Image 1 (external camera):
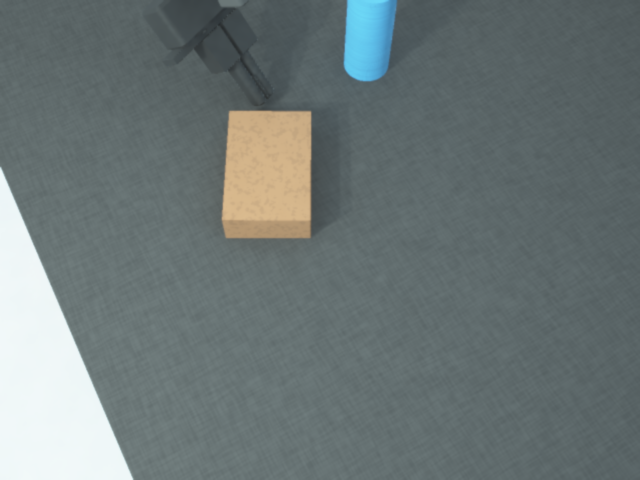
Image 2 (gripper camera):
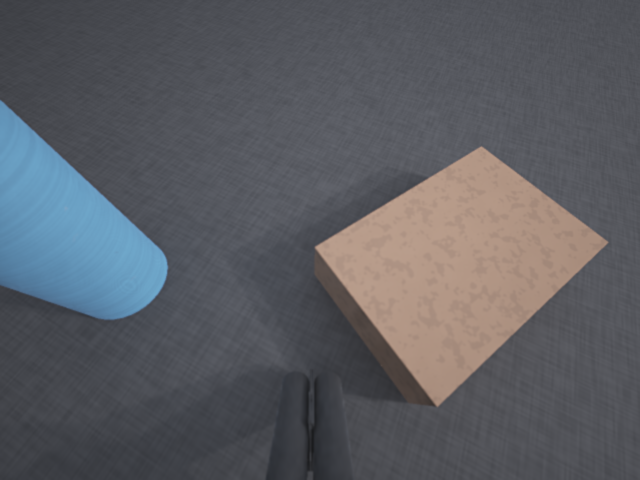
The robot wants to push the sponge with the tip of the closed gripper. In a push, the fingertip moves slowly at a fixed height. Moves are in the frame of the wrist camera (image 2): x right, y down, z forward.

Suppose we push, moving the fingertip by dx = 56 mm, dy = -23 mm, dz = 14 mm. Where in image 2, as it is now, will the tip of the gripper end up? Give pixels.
(443, 316)

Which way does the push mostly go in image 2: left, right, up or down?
right

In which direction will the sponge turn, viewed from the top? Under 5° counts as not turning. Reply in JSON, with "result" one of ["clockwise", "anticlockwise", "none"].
{"result": "anticlockwise"}

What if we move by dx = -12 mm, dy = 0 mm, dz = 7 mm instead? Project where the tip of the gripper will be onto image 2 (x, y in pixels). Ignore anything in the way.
(283, 379)

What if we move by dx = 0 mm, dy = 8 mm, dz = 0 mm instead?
(311, 408)

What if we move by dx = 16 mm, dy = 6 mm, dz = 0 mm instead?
(353, 403)
